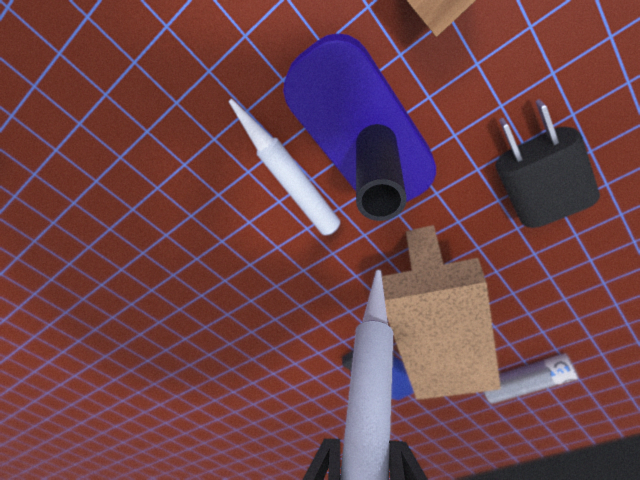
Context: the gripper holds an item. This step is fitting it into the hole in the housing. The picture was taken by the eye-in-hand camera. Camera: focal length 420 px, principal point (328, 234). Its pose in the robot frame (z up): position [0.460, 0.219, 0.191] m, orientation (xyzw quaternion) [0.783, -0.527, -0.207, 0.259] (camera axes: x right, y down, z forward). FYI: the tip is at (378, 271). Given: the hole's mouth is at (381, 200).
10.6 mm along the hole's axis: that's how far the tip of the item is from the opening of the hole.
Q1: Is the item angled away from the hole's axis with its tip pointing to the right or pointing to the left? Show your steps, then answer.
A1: Tip at (378, 271)
50 mm back along its center line: (366, 443)
If it were straight, that would be at (388, 436)
The difference has a component of 22.9 px to the left
At about 4.69 px/mm, that's 22.9 / 4.69 = 4.9 mm
Its rear end leans asin(4.9 / 50) = 6° that way, so its tip points to the right
So: Right
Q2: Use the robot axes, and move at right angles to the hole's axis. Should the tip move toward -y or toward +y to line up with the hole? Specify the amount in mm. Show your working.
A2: Move to the right ≈ 2.3 mm, along [0.48, -0.88, 0.00]
Move away from the viewer ≈ -18.6 mm, along [-0.88, -0.48, 0.00]
y: 2.3 × -0.88 + -18.6 × -0.48 = 6.9 mm
So: 6.9 mm +y
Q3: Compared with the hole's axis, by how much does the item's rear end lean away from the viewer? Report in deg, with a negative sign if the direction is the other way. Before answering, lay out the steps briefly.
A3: If it were straight, the item would be seen about 44° from end-on
It's seen about 48° from end-on
Its rear end leans 48 - 44 = 4° away from the viewer, so its tip points toward the viewer
So: 4
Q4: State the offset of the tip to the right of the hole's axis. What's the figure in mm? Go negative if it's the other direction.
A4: -2.3
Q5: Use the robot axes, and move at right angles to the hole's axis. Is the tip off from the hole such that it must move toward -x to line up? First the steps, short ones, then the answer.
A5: Move to the right ≈ 2.3 mm, along [0.48, -0.88, 0.00]
Move away from the viewer ≈ -18.6 mm, along [-0.88, -0.48, 0.00]
x: 2.3 × 0.48 + -18.6 × -0.88 = 17.5 mm
So: No
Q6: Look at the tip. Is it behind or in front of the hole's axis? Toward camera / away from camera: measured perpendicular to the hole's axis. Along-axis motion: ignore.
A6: Behind
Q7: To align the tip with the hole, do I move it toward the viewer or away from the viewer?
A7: Toward
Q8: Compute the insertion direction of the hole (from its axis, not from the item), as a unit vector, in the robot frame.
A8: [0.00, 0.00, -1.00]
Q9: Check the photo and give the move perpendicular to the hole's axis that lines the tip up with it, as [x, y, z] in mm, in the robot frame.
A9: [17.4, 6.9, 0.0]
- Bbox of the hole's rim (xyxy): [361, 184, 400, 216]
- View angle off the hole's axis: 34 degrees
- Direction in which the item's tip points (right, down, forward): [0.14, -0.69, 0.71]
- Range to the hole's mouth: 12.5 cm
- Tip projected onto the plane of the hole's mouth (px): (377, 249)
